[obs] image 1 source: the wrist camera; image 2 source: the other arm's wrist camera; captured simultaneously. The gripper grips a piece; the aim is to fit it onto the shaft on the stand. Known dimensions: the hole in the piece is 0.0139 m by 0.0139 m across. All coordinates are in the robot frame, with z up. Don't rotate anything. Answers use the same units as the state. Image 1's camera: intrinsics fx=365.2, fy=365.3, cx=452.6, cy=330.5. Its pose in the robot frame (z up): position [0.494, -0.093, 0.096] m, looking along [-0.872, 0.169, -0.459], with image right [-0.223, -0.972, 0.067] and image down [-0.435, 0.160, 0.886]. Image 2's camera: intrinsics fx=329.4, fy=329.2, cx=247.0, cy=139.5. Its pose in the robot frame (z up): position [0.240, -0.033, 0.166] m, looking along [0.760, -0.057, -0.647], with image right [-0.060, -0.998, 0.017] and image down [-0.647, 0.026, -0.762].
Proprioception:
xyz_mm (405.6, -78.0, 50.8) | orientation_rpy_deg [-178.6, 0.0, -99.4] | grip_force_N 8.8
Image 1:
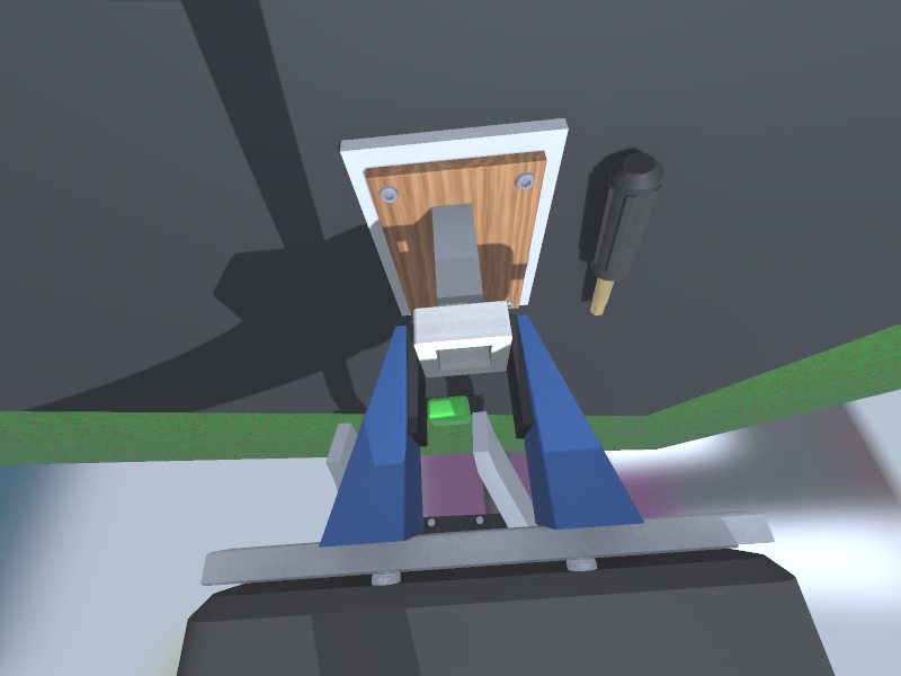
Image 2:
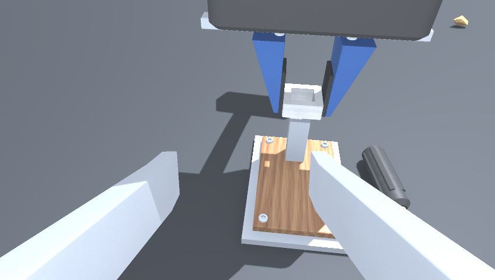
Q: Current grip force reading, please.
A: 8.8 N

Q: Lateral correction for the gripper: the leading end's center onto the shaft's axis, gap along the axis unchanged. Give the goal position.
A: (404.9, -78.1, 50.8)
